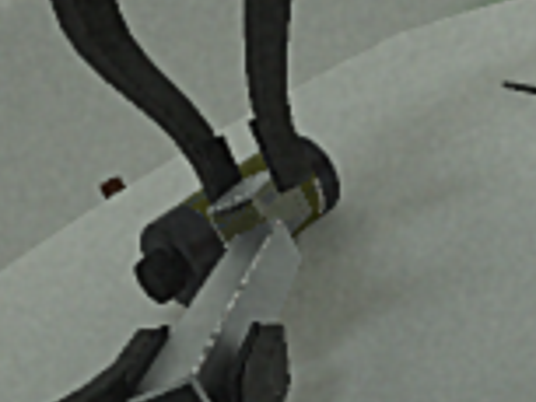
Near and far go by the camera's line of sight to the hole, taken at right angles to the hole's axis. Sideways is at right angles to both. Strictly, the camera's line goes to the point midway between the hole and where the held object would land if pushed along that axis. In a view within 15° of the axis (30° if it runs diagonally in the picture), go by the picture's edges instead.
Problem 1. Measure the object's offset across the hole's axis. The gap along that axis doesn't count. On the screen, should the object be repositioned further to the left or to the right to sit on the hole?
It should be repositioned further to the left.
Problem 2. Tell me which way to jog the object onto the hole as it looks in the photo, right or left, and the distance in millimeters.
Left, 9.9 millimeters
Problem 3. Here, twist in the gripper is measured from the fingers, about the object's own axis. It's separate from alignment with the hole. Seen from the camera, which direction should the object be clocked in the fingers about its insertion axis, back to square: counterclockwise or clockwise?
clockwise
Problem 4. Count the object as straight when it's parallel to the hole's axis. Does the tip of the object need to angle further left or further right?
Further right
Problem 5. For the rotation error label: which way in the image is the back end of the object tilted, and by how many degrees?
Right, 5°
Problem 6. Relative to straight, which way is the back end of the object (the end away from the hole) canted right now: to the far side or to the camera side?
Camera side
